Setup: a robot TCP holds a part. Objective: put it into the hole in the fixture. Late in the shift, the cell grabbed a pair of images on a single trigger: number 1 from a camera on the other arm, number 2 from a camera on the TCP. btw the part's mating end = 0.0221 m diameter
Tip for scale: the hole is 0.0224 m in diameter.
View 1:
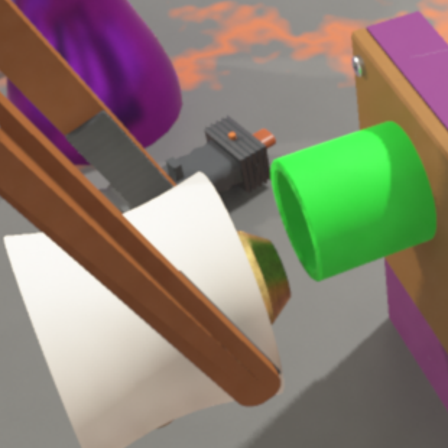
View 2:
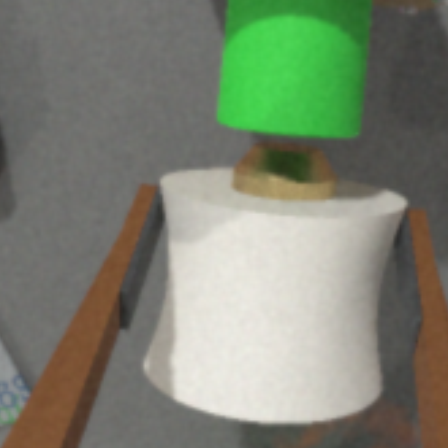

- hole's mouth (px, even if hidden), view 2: (288, 127)
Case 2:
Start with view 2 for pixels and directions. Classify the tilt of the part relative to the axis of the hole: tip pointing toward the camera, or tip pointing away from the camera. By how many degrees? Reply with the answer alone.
0°
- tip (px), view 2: (288, 147)
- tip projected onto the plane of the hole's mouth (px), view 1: (301, 260)
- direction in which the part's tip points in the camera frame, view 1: [0.89, -0.34, 0.30]
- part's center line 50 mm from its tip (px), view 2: (264, 367)
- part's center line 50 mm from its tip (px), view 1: (55, 351)
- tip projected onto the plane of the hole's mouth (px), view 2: (290, 122)
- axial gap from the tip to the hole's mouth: 5.3 mm
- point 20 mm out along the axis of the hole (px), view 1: (206, 253)
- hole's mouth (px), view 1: (294, 221)
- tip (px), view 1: (278, 268)
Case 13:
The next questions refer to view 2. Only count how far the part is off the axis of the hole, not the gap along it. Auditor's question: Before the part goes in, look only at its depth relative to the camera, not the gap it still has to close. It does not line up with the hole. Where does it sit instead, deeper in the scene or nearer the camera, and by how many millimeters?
Deeper in the scene, 12.1 mm
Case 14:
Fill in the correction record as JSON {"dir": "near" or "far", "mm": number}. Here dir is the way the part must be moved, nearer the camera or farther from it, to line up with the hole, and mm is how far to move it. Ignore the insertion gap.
{"dir": "near", "mm": 12.1}
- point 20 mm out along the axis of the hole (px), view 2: (278, 226)
